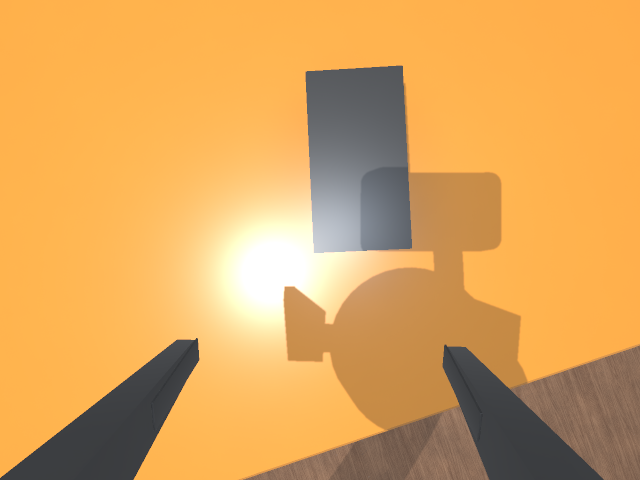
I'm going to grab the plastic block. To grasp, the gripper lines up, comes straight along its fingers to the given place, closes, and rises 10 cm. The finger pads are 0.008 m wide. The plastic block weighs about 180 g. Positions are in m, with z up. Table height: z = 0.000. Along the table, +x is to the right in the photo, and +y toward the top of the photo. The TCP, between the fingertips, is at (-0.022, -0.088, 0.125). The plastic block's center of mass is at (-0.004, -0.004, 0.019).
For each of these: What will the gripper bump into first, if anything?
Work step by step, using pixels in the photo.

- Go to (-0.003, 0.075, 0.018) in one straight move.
Path of the gripper's tip: (319, 352) to (357, 35)
Height above the table: 0.125 m to 0.018 m
Nothing is in the way.
Answer: Nothing
